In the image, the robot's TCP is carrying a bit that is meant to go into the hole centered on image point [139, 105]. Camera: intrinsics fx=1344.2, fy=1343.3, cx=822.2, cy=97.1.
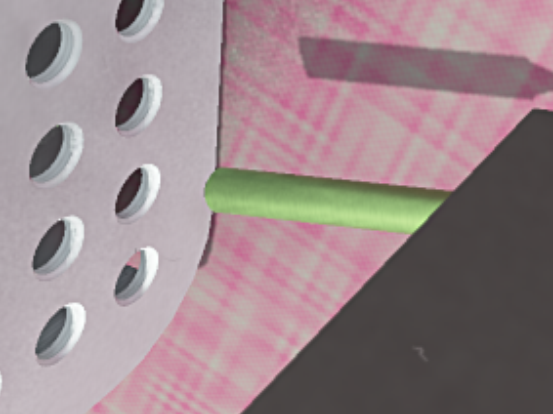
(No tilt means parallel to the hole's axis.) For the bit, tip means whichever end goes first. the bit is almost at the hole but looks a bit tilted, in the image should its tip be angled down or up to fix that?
its tip should be angled up.
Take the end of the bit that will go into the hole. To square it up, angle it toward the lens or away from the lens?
Toward the lens
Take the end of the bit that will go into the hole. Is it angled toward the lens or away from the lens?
Away from the lens
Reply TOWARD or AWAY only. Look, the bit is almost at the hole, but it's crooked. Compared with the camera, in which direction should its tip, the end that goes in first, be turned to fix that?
TOWARD
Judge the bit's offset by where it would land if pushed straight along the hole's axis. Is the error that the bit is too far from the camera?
No
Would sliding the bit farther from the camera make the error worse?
No
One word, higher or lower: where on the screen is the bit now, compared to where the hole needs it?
lower
